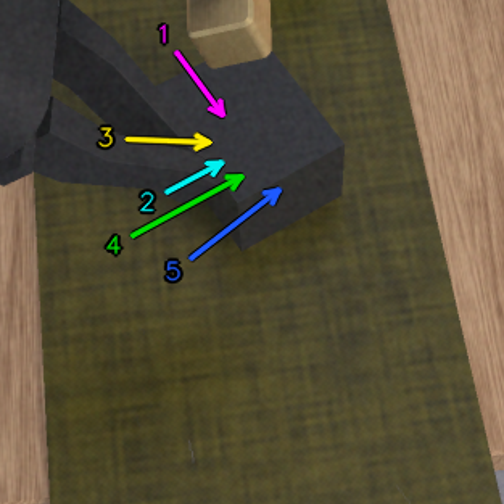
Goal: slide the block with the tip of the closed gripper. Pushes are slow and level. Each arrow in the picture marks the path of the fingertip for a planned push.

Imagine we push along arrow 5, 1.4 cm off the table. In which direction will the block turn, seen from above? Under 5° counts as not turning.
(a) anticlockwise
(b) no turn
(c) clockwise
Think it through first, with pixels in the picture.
The push goes from (191, 257) to (278, 190).
In the picture, it goes mostly right.
The center of mass is at (250, 142). Projected to the push's height, it's at (251, 153).
The push's line passes below the center of mass.
Pushing right, below the center of mass, turns it counterclockwise.
Answer: a
